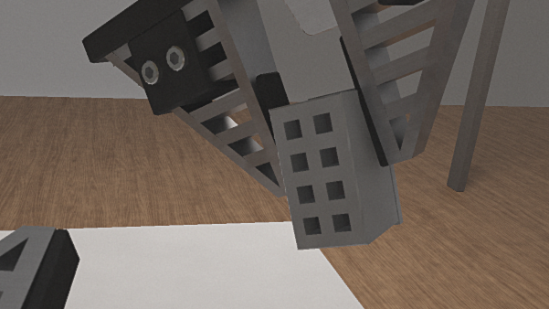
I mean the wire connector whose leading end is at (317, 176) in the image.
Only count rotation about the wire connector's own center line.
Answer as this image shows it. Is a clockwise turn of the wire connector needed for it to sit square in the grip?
no
